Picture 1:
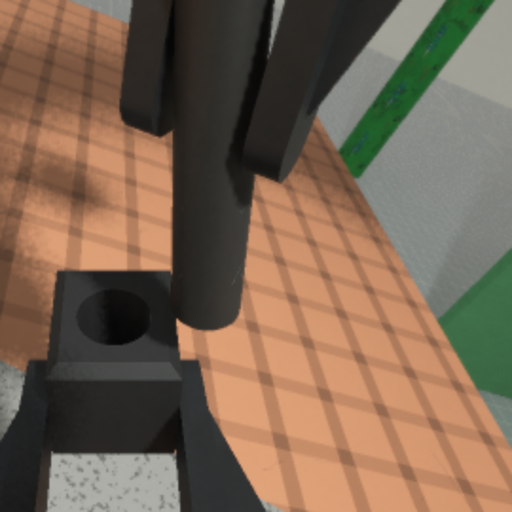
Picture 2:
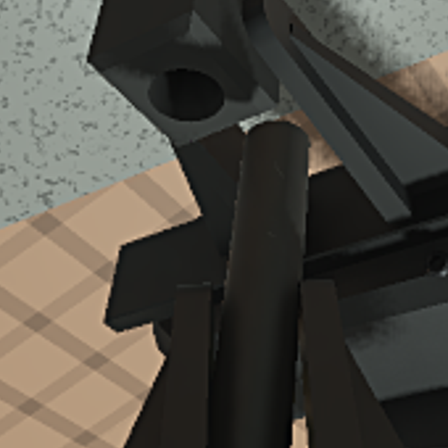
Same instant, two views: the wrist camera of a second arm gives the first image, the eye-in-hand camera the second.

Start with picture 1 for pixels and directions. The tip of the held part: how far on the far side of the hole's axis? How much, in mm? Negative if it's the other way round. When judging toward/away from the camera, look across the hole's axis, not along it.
-5.4

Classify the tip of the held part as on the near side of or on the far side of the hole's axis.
near side

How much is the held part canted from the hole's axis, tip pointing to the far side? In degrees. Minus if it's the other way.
0

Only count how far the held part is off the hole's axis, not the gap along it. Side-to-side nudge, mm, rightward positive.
-13.5 mm

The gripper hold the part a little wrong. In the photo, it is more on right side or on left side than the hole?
Right side

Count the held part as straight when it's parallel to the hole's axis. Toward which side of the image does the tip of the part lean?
Right
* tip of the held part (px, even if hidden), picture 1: (204,311)
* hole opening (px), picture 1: (113,316)
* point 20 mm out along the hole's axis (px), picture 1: (113,216)
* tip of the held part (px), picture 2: (278,135)
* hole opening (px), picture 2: (186,96)
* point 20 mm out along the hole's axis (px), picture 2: (171,200)
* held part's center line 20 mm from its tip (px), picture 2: (266,252)
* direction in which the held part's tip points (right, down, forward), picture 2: [0.09, -0.73, 0.68]
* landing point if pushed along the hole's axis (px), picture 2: (279,94)
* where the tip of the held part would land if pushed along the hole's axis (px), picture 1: (199,349)

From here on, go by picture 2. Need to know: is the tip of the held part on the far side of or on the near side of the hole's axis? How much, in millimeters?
2.3 mm to the near side

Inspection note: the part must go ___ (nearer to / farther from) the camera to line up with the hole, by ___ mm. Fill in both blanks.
Farther from, 2.3 mm
